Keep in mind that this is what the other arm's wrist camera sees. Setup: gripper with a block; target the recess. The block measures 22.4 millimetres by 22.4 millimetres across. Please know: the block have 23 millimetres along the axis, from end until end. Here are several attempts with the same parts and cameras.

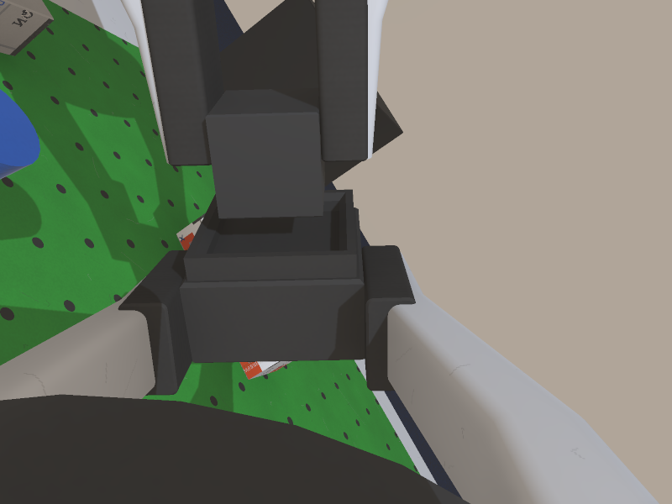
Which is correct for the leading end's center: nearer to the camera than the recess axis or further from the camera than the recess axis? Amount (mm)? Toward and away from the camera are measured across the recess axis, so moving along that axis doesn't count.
0.0 mm

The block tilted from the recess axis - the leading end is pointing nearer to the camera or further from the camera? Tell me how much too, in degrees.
0°

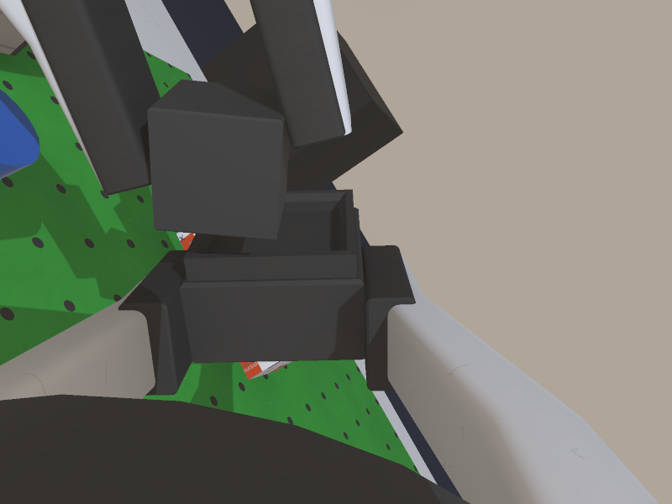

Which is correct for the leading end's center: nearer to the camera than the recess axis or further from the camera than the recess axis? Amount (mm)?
16.6 mm nearer

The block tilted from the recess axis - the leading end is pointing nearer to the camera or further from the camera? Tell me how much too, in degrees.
2° further

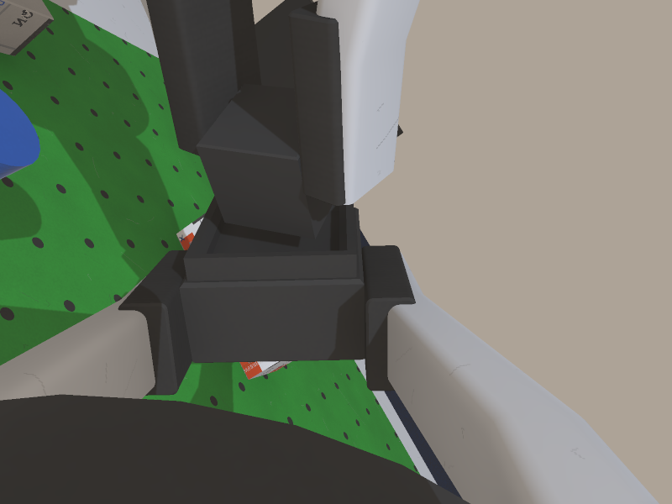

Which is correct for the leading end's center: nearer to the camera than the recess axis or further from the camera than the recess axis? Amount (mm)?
0.9 mm further

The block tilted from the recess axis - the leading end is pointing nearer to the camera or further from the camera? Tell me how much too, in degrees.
19° further

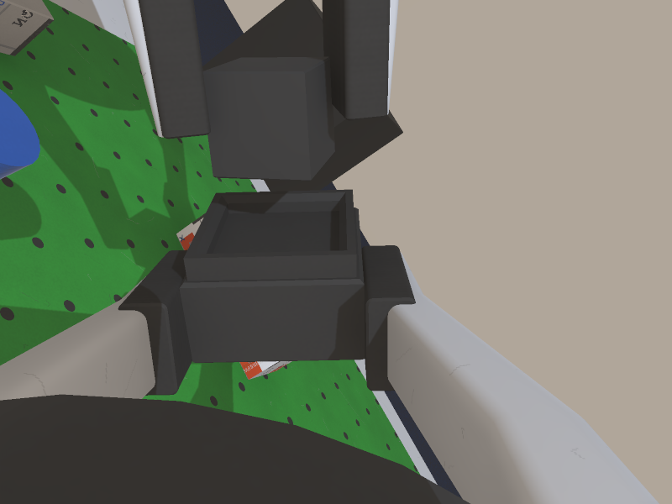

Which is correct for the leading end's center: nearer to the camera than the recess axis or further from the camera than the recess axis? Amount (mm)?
4.4 mm further

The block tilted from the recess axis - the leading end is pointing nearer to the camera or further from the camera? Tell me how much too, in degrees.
3° nearer

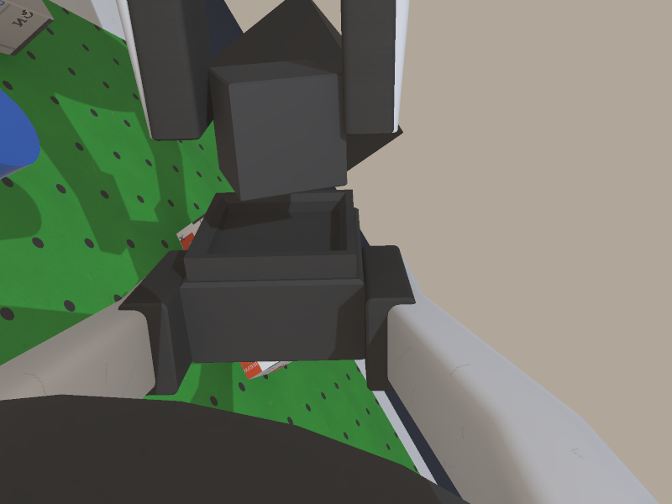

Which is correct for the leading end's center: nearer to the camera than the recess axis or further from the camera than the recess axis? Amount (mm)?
5.7 mm nearer

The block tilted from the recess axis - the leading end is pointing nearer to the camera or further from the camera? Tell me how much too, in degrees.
2° nearer

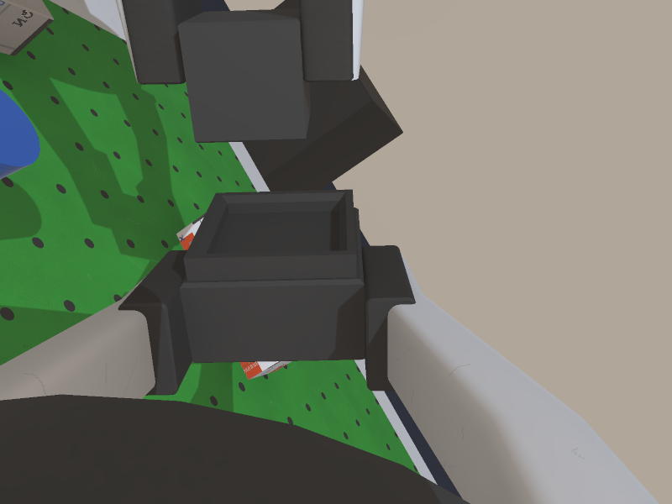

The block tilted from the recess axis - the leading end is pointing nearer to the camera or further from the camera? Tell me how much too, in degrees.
0°
